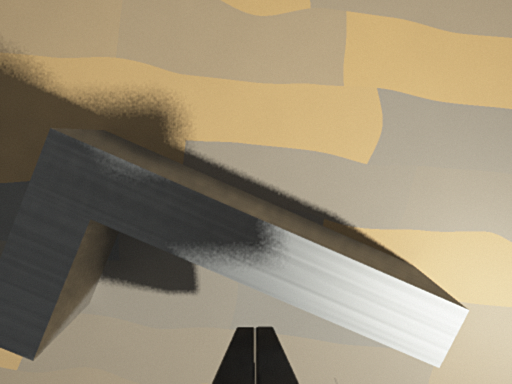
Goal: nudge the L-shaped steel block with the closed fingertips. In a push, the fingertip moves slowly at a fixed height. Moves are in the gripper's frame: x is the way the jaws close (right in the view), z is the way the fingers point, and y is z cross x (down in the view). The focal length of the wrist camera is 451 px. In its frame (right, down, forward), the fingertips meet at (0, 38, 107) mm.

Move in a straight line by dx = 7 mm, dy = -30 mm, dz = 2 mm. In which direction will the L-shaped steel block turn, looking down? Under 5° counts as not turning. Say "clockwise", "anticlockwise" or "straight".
anticlockwise
